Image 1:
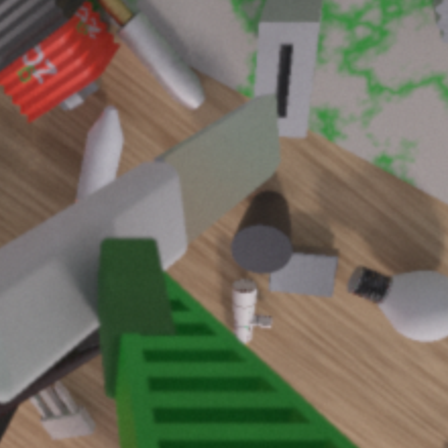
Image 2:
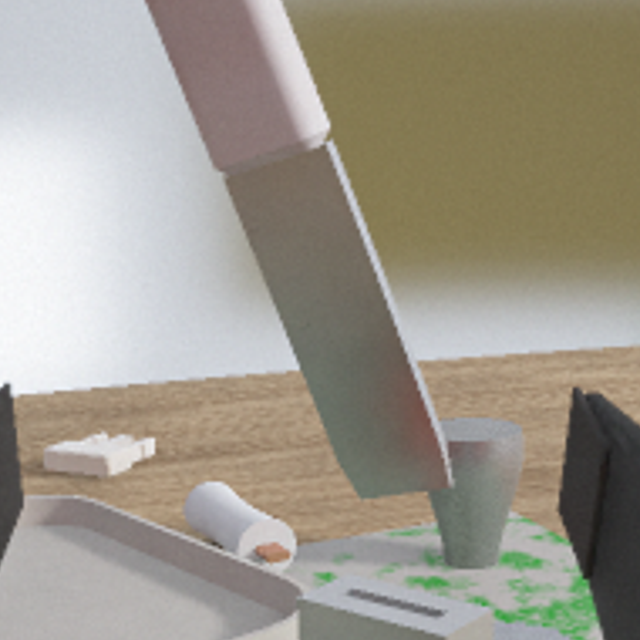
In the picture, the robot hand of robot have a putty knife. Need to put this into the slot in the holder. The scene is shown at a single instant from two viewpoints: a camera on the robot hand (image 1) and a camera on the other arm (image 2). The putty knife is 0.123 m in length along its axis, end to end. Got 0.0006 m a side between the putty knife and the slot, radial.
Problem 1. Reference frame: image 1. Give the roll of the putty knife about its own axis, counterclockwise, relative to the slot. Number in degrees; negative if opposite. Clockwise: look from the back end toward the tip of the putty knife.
11

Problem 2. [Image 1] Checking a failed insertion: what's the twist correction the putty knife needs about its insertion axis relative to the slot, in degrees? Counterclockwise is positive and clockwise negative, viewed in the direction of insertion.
-11°

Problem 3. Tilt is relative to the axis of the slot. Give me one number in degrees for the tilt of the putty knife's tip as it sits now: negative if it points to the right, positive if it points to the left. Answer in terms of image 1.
-17°

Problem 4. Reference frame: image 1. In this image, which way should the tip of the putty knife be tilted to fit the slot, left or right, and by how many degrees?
Left, 17 degrees

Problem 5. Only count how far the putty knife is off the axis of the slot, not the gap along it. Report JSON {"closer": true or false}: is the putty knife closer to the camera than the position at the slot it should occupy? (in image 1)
{"closer": false}

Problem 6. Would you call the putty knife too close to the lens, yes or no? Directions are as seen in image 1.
No

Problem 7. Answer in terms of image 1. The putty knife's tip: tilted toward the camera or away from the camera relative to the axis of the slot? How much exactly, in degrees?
Away, 9°

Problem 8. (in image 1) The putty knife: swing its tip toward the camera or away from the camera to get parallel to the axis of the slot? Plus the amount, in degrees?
Toward, 9°

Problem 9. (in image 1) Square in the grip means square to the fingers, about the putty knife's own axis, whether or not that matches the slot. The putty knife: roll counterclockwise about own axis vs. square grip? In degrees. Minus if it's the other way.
13
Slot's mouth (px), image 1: [283, 82]
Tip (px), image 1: [276, 127]
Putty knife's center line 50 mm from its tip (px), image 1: [191, 188]
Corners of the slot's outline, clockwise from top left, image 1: [280, 43], [293, 44], [286, 118], [273, 117]
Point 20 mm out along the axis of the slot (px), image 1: [276, 114]
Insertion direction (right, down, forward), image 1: [0.33, -0.60, 0.73]
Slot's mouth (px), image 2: [393, 602]
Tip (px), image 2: [406, 492]
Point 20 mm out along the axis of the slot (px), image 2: [390, 497]
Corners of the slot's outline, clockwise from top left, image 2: [341, 594], [352, 588], [448, 612], [437, 618]
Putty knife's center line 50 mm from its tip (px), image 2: [303, 226]
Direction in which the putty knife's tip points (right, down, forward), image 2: [0.37, 0.87, 0.33]
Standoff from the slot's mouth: 21 mm
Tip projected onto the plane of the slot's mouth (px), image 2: [408, 606]
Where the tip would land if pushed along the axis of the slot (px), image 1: [283, 93]
